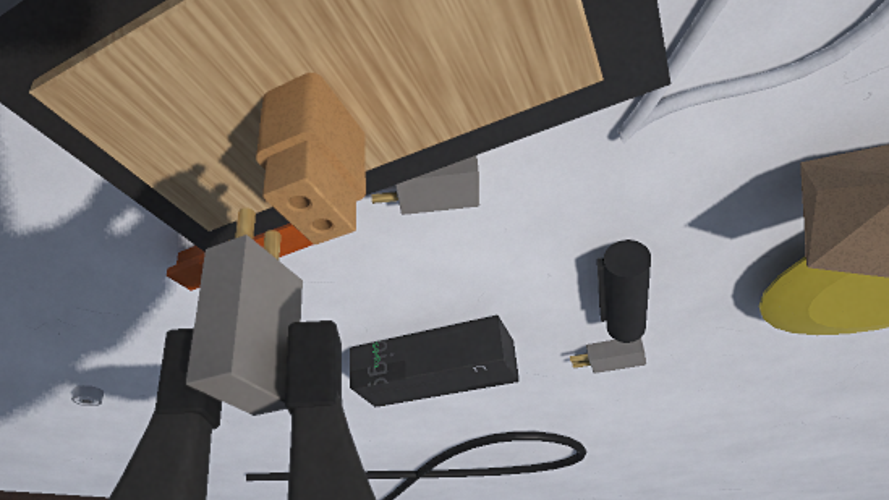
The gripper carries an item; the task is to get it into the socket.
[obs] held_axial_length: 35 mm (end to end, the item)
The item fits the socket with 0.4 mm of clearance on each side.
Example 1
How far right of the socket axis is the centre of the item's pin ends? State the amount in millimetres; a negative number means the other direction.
-9.6
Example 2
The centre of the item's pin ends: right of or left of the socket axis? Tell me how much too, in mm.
Left, 9.6 mm
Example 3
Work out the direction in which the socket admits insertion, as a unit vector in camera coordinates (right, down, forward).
[-0.01, -0.86, 0.51]
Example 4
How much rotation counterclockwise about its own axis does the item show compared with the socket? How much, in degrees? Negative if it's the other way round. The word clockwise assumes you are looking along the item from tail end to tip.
-0.2
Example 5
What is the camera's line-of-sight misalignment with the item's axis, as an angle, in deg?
53.9°
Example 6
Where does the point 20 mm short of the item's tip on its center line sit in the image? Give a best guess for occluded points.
(251, 316)
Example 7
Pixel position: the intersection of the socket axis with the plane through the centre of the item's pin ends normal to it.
(310, 231)
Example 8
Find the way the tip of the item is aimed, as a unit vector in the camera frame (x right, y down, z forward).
[-0.01, -0.87, 0.50]
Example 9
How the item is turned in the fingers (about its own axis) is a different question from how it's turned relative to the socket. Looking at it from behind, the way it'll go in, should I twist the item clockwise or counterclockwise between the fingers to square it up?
clockwise
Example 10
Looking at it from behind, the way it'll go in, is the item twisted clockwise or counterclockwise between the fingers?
counterclockwise
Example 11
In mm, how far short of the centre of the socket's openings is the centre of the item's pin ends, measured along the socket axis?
3.8 mm
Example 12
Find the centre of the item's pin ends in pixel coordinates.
(260, 224)
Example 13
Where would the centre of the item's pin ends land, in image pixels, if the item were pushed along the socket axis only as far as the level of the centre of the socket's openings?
(261, 208)
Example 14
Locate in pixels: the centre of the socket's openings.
(311, 215)
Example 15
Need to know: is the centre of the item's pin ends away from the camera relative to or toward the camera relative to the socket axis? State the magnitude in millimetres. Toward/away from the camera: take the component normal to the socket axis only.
Toward, 0.7 mm
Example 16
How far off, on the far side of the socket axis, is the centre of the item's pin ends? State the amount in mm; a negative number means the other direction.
-0.7
